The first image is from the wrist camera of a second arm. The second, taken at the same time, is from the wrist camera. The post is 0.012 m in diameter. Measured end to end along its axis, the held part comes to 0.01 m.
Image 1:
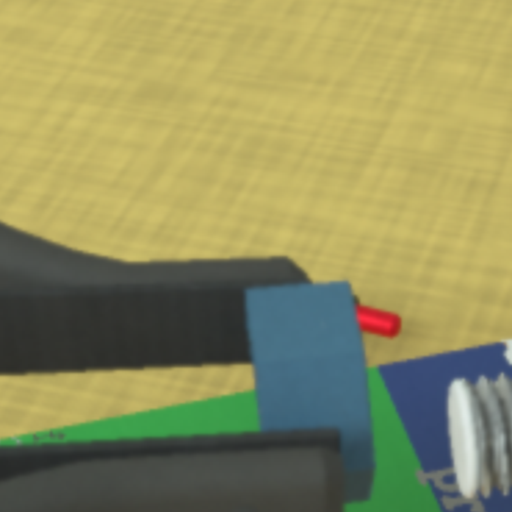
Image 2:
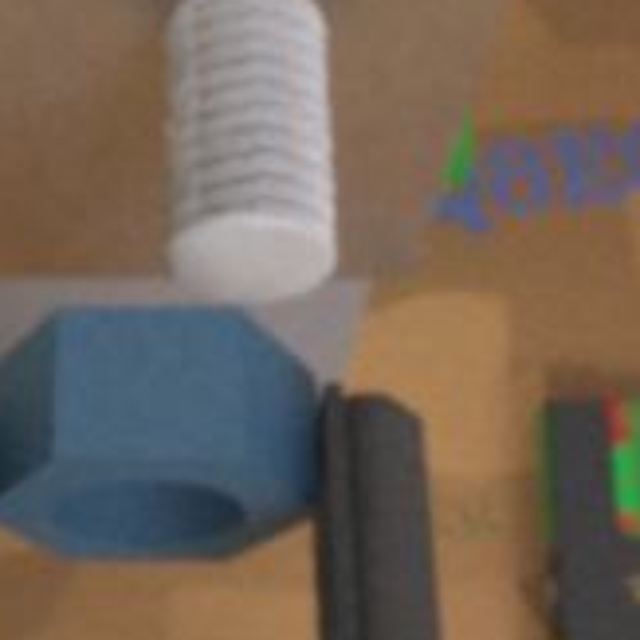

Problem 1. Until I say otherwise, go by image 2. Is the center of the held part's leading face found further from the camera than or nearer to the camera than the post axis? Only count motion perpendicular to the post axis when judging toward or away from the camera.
nearer
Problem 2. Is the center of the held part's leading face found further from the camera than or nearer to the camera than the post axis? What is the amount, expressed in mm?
1.4 mm nearer
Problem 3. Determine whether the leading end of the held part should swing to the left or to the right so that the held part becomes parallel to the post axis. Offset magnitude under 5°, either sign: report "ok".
ok
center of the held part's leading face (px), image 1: [361, 392]
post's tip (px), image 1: [458, 439]
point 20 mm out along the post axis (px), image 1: [253, 461]
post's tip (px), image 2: [252, 265]
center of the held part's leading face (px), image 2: [149, 370]
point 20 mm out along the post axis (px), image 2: [260, 538]
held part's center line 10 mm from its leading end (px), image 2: [149, 511]
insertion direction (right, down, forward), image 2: [0.00, -0.93, 0.37]
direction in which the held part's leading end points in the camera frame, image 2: [0.00, -0.93, 0.37]
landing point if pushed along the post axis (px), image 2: [149, 257]
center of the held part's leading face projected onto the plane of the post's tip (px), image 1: [446, 383]
